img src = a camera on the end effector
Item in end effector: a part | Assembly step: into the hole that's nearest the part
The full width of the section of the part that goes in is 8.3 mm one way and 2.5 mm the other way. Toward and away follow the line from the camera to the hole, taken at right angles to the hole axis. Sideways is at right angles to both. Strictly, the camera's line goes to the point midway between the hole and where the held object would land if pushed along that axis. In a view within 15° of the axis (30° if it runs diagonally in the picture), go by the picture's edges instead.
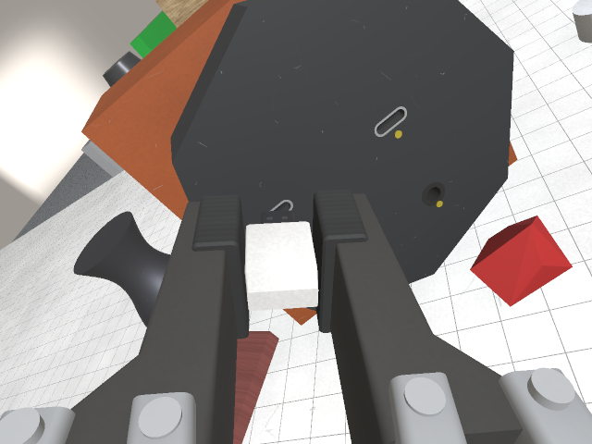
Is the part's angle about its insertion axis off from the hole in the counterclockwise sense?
No.
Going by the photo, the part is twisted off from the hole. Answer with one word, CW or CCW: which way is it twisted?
CW
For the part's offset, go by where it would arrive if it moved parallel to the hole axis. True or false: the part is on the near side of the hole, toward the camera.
True
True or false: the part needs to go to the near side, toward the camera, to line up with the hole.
False
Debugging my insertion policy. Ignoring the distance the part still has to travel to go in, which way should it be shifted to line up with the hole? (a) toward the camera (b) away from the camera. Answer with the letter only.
b
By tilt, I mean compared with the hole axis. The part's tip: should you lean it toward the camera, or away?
away
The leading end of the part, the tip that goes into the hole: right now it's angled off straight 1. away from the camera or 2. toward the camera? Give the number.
2
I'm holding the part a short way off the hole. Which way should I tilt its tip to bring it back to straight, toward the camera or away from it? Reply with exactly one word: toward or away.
away
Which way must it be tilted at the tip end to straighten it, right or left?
left
